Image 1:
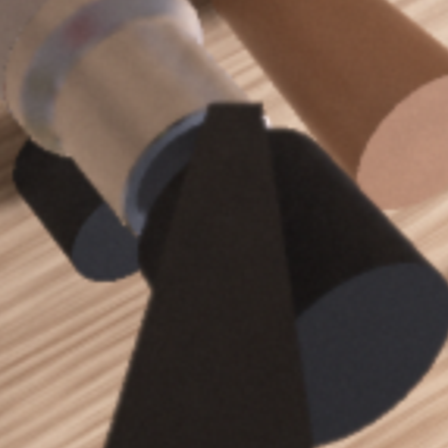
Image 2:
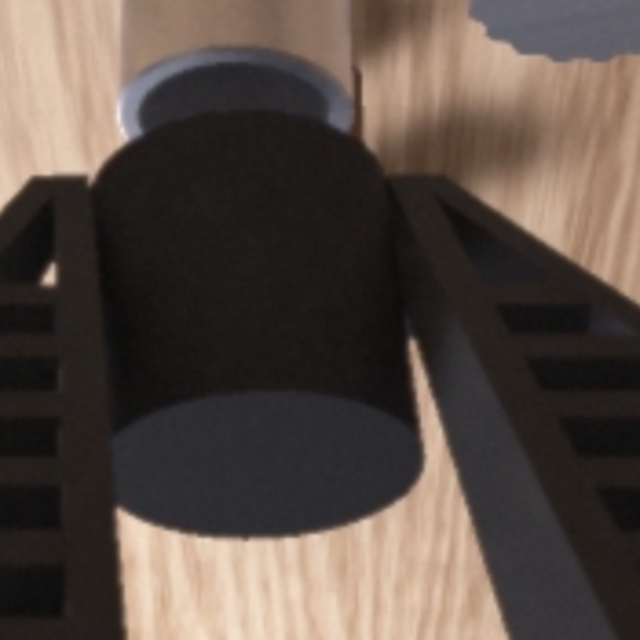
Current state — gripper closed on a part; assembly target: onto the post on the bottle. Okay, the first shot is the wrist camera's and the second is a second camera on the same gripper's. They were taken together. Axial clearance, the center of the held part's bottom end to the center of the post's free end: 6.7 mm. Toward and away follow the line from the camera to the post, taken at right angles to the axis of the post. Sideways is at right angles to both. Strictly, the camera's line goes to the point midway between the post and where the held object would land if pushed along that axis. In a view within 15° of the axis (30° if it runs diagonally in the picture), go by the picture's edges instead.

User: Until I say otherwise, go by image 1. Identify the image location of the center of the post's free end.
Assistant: (200,175)
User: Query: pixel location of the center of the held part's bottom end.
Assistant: (234,216)
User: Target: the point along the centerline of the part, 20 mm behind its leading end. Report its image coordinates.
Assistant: (344,344)
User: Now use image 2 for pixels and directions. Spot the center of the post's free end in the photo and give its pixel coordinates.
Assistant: (234,119)
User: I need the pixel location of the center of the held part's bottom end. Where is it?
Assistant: (236,193)
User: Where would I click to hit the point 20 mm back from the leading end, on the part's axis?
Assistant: (257,442)
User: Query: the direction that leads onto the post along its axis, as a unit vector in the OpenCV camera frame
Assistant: [0.07, -0.77, 0.63]
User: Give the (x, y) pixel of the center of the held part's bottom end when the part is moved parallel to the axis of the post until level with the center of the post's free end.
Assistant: (236,118)
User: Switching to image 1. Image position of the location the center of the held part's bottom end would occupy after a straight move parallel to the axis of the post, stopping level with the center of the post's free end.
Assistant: (199,175)
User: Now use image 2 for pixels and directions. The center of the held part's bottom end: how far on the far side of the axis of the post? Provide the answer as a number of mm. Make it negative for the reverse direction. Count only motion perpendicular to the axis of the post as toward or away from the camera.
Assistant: 0
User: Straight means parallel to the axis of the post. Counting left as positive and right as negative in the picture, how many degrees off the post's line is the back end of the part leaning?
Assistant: -4°
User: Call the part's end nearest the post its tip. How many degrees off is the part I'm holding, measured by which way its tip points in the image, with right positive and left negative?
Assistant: -4°
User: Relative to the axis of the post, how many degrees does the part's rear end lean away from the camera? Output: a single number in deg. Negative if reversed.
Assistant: -1
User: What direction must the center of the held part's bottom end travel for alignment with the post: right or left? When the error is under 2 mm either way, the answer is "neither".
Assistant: neither
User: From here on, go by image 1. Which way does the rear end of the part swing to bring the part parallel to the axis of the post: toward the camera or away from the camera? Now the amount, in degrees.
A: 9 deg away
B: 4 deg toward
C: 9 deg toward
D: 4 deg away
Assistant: D
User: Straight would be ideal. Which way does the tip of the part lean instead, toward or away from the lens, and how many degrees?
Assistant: Away from the lens, 4°
